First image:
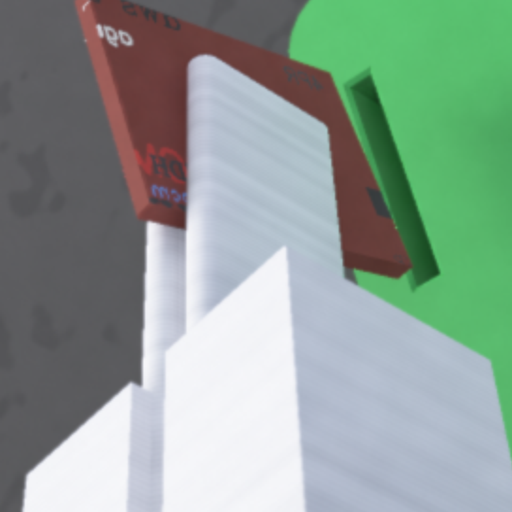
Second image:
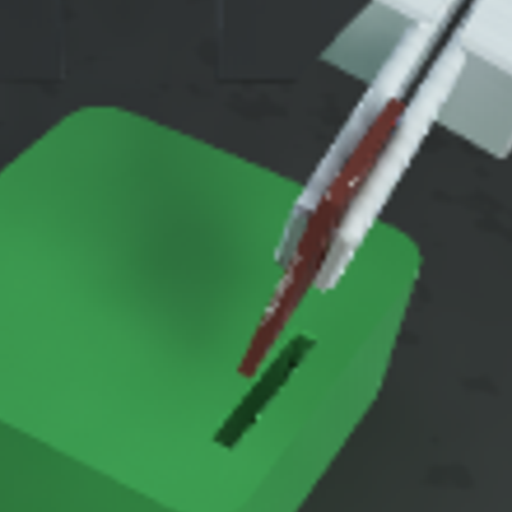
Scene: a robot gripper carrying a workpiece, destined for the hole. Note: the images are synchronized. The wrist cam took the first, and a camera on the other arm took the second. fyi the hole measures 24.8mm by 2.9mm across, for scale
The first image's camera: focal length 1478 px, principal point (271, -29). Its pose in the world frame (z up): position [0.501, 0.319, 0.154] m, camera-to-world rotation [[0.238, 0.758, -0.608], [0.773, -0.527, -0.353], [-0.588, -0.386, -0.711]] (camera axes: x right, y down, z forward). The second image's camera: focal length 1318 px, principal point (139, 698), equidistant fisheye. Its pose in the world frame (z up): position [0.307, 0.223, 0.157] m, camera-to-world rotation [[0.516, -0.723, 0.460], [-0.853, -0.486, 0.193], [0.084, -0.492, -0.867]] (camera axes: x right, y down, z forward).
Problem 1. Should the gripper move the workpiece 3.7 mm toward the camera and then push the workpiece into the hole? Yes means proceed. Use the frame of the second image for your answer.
No. Tilt the workpiece's tail end 10 degrees left and 3 degrees away from the camera, pivoting on its leading end. Roll it 5 degrees clockwise, as seen from its tail end. Then make that move, and push it straight in.
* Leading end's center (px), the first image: (363, 171)
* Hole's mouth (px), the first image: (390, 174)
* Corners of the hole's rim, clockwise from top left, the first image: (347, 85), (368, 72), (438, 272), (414, 286)
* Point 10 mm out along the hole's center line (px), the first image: (337, 145)
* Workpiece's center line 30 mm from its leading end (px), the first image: (128, 101)
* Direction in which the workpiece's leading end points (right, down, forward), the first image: [0.71, 0.29, 0.64]
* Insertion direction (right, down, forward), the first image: [0.59, 0.39, 0.71]
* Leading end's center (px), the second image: (279, 320)
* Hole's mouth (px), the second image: (265, 385)
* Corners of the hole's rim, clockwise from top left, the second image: (297, 329), (315, 338), (231, 446), (211, 436)
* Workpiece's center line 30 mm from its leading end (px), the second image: (360, 159)
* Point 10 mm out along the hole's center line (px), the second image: (277, 333)
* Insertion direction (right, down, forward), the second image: [-0.08, 0.49, 0.87]
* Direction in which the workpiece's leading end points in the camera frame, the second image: [-0.23, 0.40, 0.89]
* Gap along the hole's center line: 8.9 mm
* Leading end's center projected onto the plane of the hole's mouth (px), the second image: (268, 366)
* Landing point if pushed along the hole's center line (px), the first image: (410, 196)
